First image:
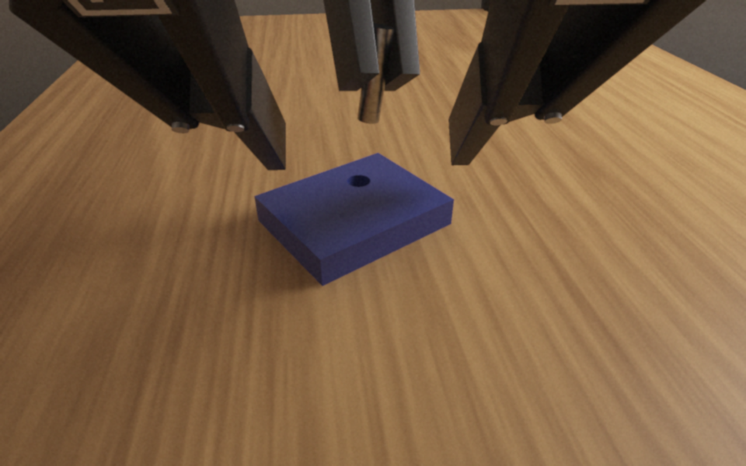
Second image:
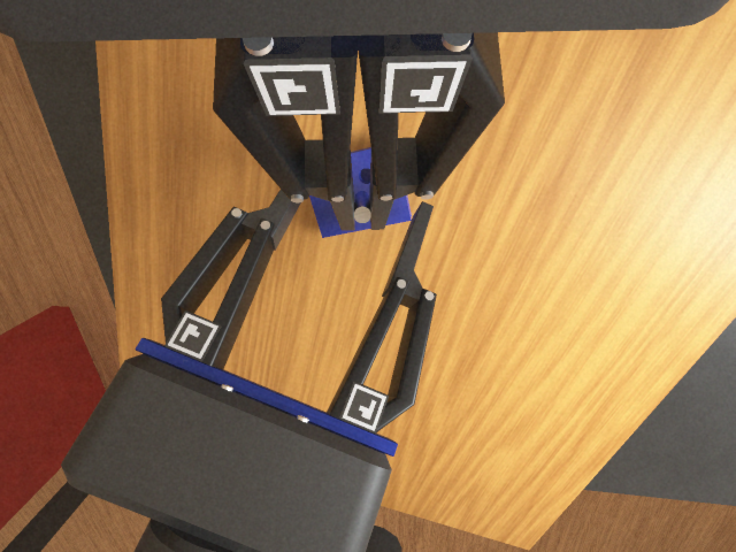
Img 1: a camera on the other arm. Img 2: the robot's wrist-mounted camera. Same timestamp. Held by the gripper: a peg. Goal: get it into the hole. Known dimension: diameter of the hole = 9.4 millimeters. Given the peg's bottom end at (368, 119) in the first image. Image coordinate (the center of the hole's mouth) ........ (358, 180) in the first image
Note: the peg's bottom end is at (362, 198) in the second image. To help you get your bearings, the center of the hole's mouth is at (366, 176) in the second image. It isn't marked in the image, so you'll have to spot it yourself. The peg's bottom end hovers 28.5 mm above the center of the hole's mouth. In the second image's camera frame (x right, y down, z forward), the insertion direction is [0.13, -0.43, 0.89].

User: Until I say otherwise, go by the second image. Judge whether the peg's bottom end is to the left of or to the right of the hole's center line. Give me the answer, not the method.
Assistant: Right
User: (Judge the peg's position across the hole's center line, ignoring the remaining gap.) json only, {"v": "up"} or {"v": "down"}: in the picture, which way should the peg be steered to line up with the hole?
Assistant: {"v": "up"}
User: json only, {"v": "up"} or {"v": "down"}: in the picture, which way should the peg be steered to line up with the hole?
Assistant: {"v": "up"}
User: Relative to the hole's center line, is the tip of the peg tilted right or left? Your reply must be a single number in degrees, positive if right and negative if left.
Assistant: -9
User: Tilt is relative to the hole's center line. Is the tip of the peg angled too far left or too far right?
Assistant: Too far left
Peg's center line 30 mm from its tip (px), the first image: (380, 32)
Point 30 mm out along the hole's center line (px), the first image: (357, 109)
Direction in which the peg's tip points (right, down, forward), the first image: [-0.15, 0.83, 0.54]
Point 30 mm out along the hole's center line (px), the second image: (358, 186)
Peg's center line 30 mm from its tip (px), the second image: (362, 213)
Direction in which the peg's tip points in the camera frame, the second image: [-0.02, -0.44, 0.90]
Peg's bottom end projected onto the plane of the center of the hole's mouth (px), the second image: (368, 186)
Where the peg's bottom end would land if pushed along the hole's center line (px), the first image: (368, 187)
